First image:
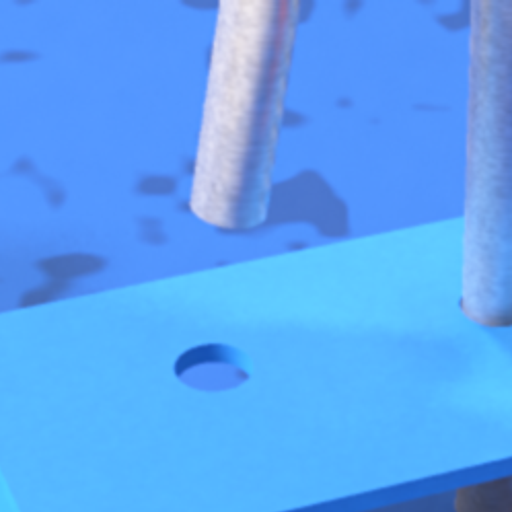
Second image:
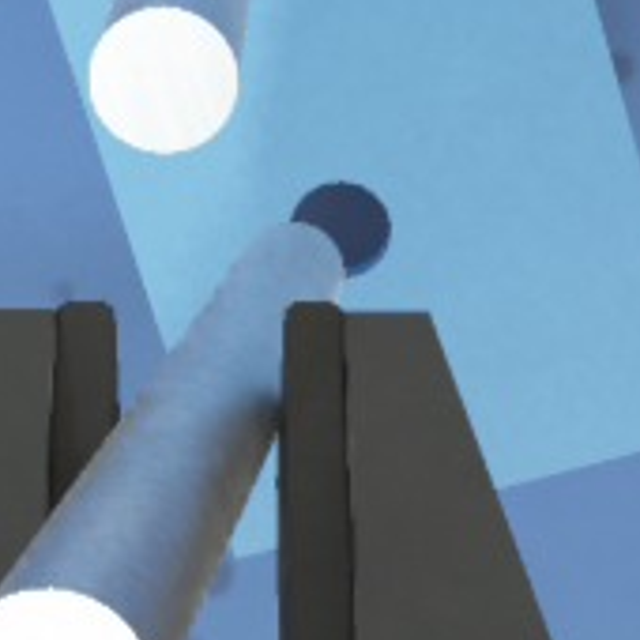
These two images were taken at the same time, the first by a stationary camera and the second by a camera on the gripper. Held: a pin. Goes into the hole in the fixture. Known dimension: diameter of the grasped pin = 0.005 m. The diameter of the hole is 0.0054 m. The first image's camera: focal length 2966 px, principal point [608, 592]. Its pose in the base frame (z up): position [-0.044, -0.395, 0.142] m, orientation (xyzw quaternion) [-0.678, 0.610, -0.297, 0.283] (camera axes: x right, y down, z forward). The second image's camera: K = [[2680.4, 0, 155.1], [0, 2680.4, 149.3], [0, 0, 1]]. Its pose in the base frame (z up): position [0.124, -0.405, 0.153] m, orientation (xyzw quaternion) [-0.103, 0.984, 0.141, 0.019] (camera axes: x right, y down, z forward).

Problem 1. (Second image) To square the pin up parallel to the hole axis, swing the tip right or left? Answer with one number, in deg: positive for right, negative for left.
-4.4
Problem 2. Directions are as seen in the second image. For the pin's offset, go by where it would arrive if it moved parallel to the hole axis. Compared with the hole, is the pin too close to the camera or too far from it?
Too close
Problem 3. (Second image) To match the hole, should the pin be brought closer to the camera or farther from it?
Farther
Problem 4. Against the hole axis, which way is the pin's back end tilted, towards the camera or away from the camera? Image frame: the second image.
Towards
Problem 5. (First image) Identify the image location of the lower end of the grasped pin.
[228, 208]
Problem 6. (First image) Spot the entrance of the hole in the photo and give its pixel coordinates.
[213, 367]
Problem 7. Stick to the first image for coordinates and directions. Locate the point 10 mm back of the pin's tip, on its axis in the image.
[249, 73]
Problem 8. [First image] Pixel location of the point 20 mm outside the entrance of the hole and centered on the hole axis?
[204, 115]
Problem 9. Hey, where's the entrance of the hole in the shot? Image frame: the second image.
[340, 230]
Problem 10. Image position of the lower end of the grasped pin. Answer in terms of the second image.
[291, 273]
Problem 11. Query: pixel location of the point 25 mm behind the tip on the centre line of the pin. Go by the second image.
[234, 373]
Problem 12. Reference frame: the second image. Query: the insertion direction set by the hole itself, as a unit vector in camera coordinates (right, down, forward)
[0.07, -0.27, 0.96]
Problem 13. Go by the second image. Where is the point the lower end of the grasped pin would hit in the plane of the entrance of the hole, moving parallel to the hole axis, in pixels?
[295, 204]
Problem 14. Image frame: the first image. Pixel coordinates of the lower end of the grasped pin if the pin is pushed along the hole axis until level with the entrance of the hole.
[233, 345]
